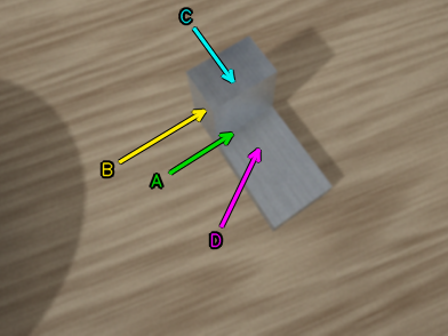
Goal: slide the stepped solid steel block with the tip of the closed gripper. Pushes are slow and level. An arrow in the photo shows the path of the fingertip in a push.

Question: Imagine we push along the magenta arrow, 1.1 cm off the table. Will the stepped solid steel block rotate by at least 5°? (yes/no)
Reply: yes
